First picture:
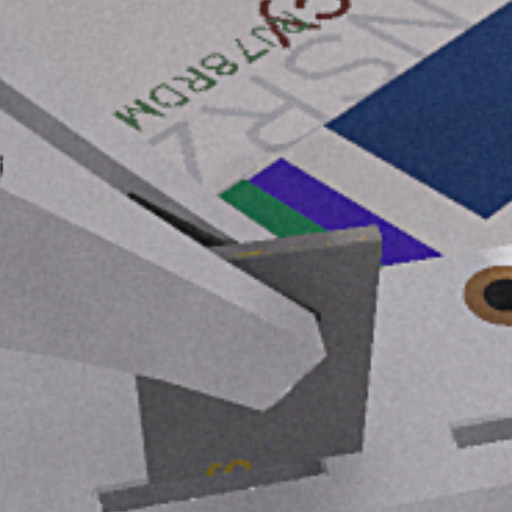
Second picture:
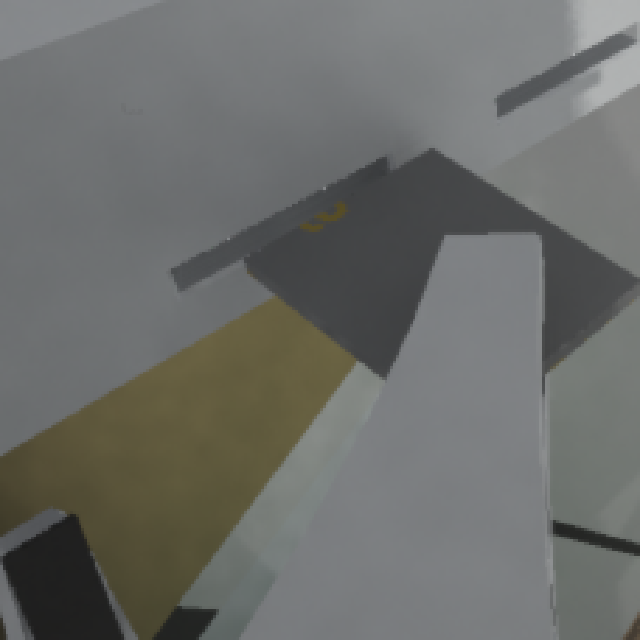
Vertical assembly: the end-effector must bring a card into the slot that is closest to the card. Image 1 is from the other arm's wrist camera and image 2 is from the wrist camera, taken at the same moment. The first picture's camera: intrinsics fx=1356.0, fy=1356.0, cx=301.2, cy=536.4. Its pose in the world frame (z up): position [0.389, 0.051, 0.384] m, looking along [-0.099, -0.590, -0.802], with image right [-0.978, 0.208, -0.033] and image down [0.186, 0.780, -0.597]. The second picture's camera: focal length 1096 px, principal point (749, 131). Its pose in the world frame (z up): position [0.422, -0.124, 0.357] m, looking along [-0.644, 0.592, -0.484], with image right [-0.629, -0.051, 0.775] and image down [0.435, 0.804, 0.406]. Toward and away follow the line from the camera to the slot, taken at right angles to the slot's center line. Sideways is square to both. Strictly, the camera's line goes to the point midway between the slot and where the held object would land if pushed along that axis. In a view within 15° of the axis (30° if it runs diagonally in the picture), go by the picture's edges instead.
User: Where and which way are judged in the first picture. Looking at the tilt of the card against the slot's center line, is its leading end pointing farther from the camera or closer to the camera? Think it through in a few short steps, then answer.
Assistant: If it were straight, the card would be seen about 40° from end-on
It's seen about 38° from end-on
Its back end leans 40 - 38 = 2° closer to the camera, so its leading end points farther from the camera
=> farther
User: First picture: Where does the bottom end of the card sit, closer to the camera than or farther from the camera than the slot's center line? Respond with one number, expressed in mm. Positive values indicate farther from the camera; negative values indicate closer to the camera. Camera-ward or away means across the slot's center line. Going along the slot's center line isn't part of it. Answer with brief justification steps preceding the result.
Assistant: The first picture: leading end at (254, 462), slot at (210, 481)
The second picture: leading end at (344, 205), slot at (292, 221)
Let g be the gap along the axis, d the offset away from the first picture's camera, and s the offset to the right in the first picture
s ≈ 5.1 mm
In the first picture it looks 1.4 mm out along the axis: 0.64 g + 0.77 d - 0.02 s = 1.4
In the second picture it looks 2.9 mm out along the axis: 0.7 g - 0.6 d + 0.38 s = 2.9
Solving: g = 1.8 mm, d = 0.5 mm
=> 0.5
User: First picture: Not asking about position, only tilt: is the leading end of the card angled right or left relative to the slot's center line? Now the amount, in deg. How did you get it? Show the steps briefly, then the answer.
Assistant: Leading end at (254, 462)
30 mm back along its center line: (253, 264)
If it were straight, that would be at (235, 255)
The difference has a component of 16.3 px right
At about 10.76 px/mm, that's 16.3 / 10.76 = 1.5 mm
Its back end leans asin(1.5 / 30) = 3° that way, so its leading end points left
=> left, 3°
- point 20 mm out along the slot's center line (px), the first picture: (193, 354)
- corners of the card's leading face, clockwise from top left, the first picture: (145, 471), (357, 438), (362, 453), (148, 486)
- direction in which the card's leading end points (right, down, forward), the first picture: [-0.02, 0.57, 0.82]
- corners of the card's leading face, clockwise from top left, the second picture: (242, 257), (431, 146), (432, 160), (246, 272)
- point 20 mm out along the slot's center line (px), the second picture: (410, 313)
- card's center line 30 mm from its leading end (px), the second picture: (545, 346)
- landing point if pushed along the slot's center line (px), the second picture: (334, 198)
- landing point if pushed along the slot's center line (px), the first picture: (255, 472)
